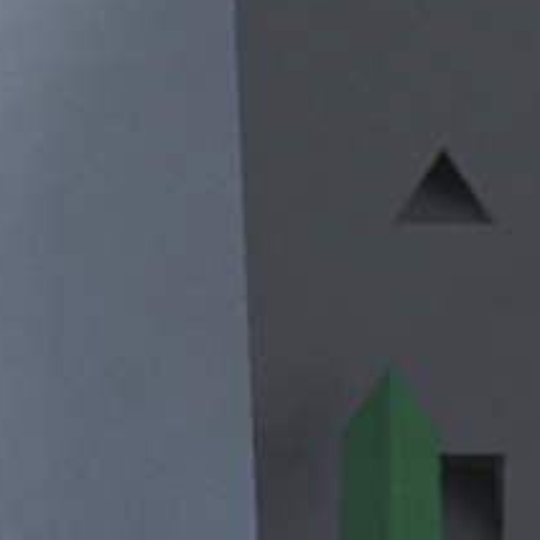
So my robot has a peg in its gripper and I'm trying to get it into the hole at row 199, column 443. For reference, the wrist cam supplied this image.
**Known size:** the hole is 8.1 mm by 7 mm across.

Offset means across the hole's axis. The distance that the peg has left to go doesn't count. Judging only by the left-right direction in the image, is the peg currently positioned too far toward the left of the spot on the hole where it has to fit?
Yes
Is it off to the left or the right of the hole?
left
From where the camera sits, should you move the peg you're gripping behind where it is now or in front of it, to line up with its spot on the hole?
In front
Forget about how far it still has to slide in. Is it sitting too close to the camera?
No
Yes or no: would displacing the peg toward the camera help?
Yes
